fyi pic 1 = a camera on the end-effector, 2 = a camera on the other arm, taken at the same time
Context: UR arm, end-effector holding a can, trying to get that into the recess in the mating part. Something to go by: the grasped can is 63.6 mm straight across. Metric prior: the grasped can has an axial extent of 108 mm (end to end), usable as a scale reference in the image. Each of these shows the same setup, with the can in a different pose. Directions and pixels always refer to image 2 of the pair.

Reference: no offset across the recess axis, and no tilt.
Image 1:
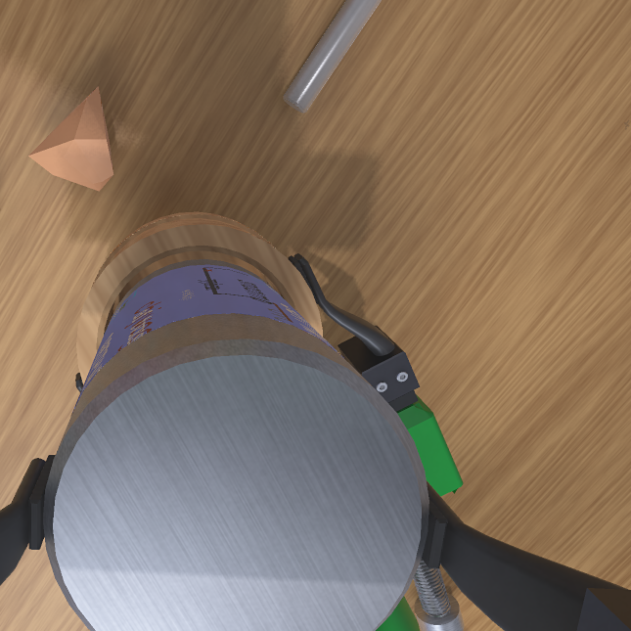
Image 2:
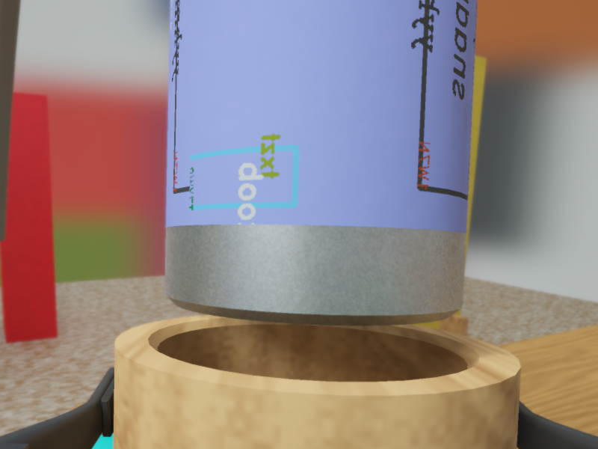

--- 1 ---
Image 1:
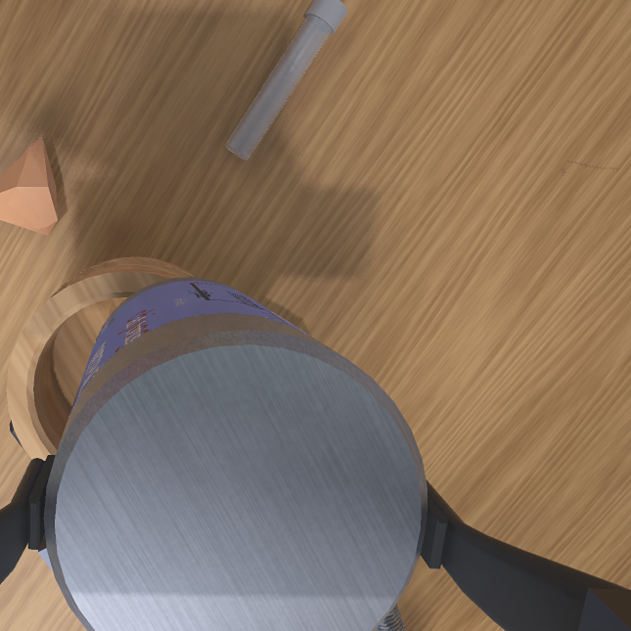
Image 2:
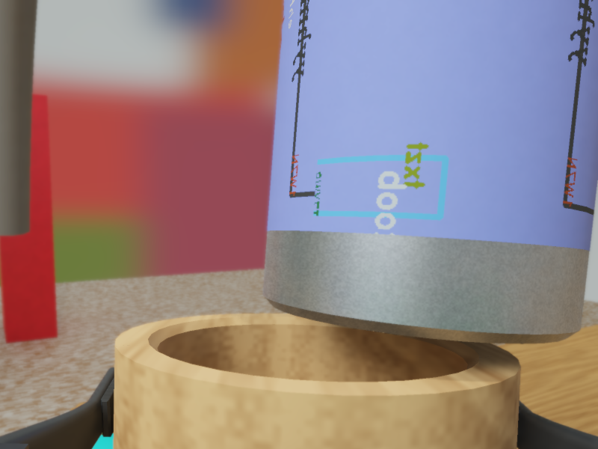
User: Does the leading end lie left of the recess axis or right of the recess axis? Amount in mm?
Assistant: Right, 21.3 mm

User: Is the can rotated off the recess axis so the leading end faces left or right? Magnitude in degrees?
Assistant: Left, 2.6°
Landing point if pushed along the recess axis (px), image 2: (404, 342)

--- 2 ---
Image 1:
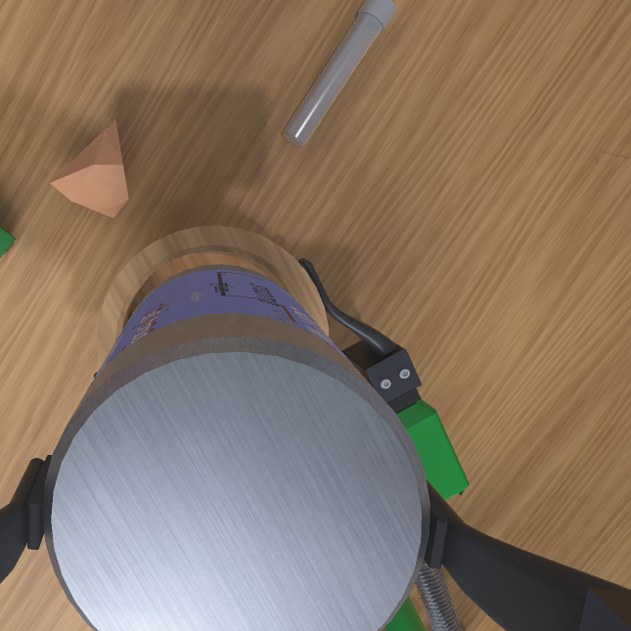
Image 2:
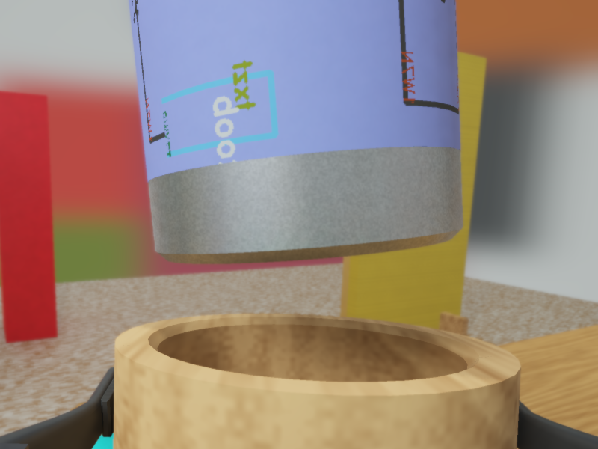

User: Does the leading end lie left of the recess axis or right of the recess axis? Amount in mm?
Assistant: Left, 1.3 mm

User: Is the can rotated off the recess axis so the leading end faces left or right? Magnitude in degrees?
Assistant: Right, 5.8°
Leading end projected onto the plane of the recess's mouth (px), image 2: (300, 340)

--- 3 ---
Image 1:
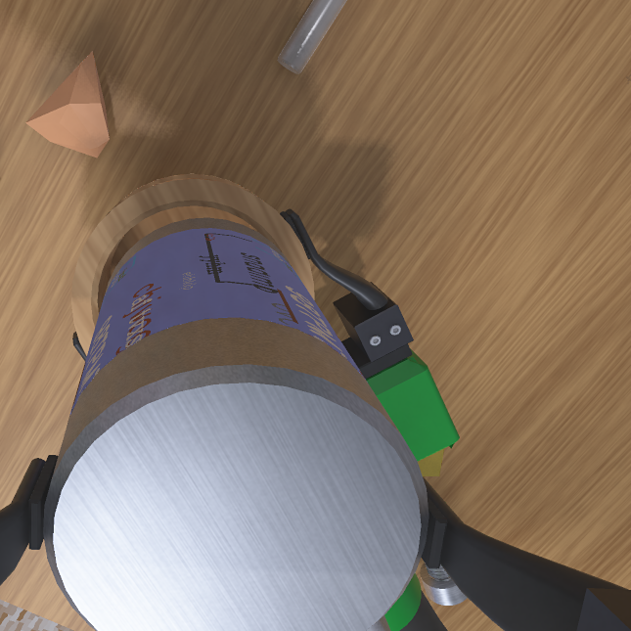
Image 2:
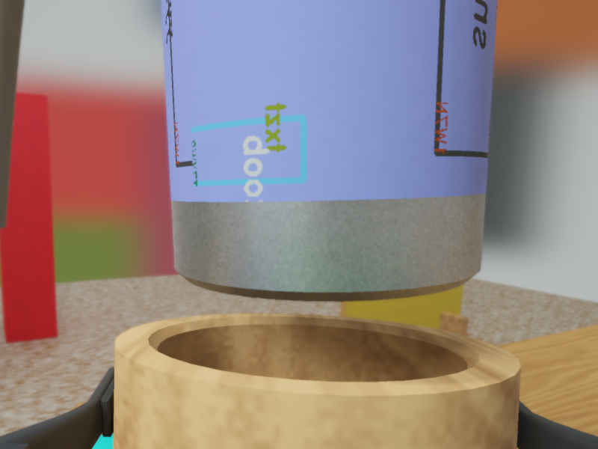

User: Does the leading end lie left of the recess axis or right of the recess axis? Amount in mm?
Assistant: Right, 2.6 mm

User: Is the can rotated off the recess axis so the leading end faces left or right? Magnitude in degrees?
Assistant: Right, 1.9°
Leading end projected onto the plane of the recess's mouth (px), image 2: (317, 340)

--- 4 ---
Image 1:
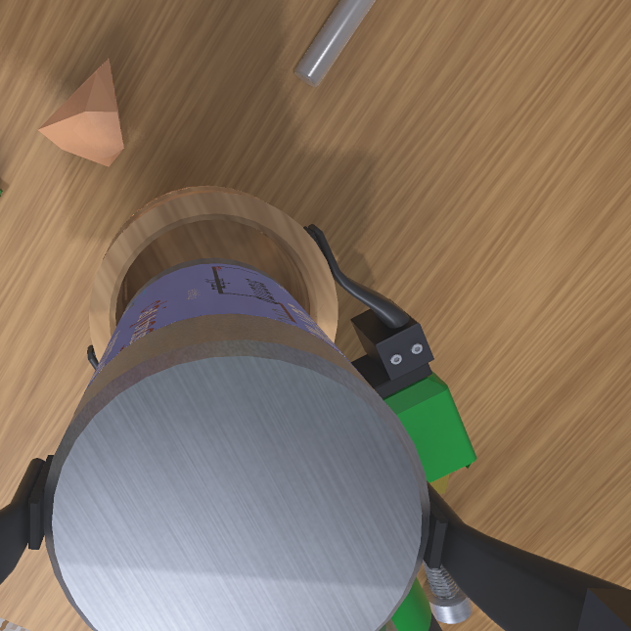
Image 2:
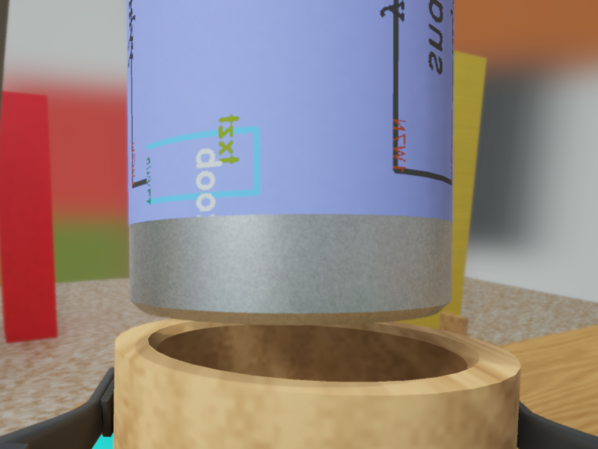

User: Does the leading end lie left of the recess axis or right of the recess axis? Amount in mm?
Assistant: Left, 4.7 mm

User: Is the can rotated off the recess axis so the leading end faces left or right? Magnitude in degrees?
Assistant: Right, 1.8°
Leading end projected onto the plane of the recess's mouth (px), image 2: (284, 345)
